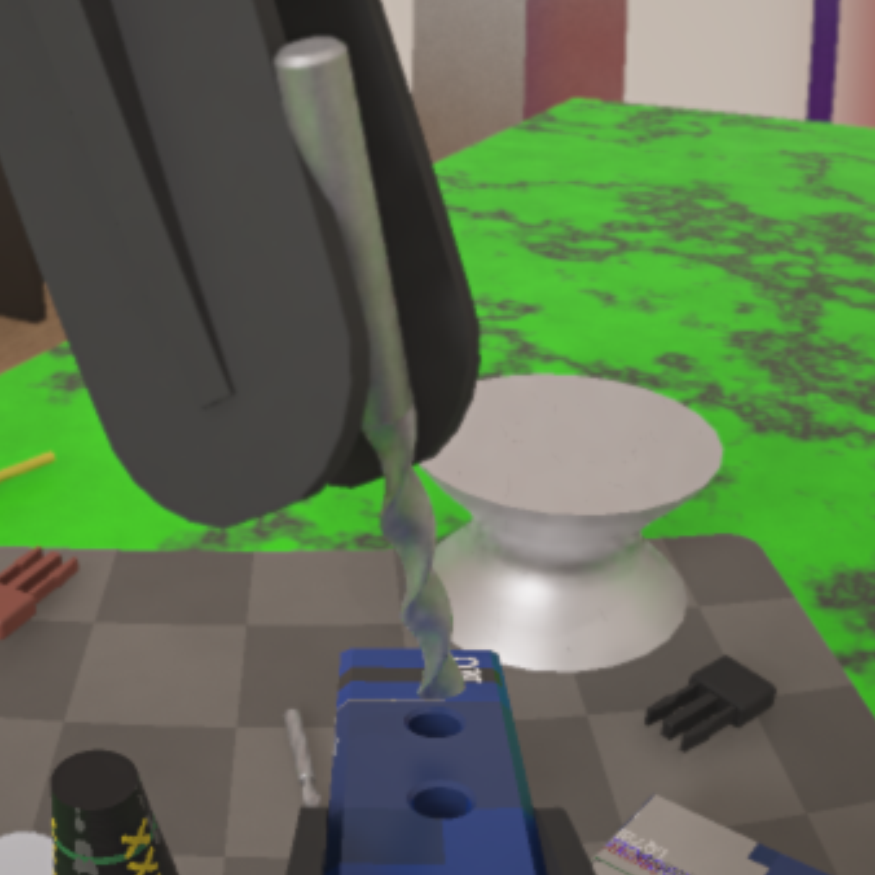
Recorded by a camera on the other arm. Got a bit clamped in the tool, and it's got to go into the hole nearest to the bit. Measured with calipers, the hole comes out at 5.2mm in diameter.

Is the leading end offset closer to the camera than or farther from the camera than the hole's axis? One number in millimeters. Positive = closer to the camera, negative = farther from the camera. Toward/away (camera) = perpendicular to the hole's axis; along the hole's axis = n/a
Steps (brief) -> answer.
Leading end at (441, 691), hole at (434, 721)
Gap along the axis ≈ 4.4 mm
Pushed straight in, it lands at (439, 729)
Its miss has a component of 7.5 px closer to the camera
Scale that way ≈ 5.24 px/mm
Offset = 7.5 / 5.24 = 1.4 mm
Answer: +1.4

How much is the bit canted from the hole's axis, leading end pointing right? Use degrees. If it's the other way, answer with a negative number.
+9

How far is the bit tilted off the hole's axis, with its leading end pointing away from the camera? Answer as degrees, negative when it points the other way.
+23
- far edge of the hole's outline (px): (435, 708)
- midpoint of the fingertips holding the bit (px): (337, 491)
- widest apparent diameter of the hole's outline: 53 px
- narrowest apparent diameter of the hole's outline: 27 px
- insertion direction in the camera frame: [-0.02, 0.99, 0.13]
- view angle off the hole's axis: 59 deg
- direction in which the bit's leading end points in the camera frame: [0.18, 0.85, 0.49]
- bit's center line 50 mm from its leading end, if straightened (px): (462, 154)
